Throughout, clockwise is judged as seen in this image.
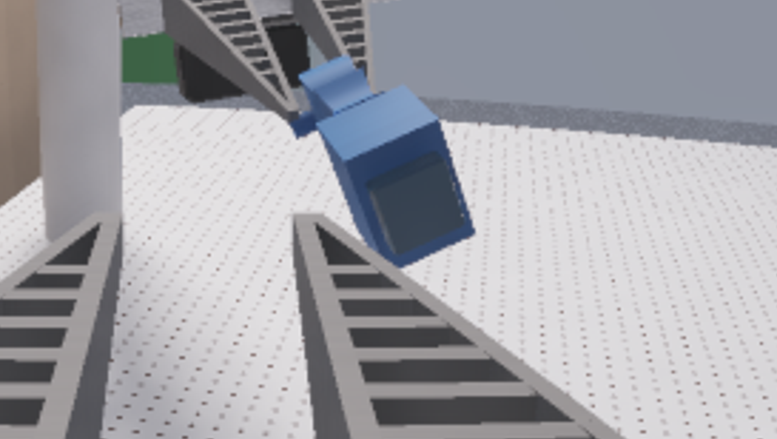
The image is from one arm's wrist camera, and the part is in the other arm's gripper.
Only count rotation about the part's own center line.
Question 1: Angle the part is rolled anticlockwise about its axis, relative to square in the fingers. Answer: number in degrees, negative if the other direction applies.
16
